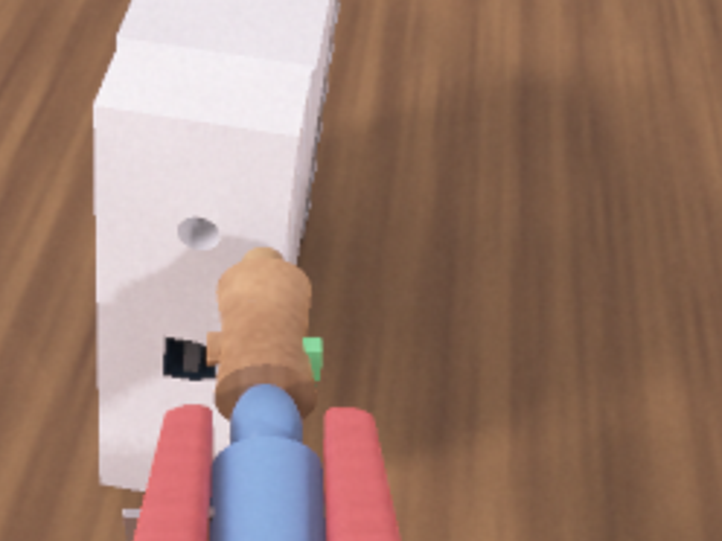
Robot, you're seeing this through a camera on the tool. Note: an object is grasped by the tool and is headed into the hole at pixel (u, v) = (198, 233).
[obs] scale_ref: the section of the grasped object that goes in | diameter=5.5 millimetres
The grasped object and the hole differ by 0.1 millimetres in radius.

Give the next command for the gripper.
Swing the object's rear end 9° to the left, pivoting on its tip. Shift the object 8.9 mm to the left. Then push it straight in.
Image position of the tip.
(263, 261)
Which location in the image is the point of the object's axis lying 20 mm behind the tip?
(265, 382)
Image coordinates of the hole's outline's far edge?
(195, 249)
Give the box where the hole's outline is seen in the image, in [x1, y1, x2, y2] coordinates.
[177, 217, 220, 249]
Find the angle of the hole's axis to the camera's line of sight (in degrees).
44
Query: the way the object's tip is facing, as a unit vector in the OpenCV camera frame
[0.00, -0.68, 0.73]
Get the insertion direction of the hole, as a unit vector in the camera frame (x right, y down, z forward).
[0.15, -0.66, 0.73]
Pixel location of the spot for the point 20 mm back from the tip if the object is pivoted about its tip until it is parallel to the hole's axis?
(238, 379)
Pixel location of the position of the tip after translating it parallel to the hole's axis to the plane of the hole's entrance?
(265, 249)
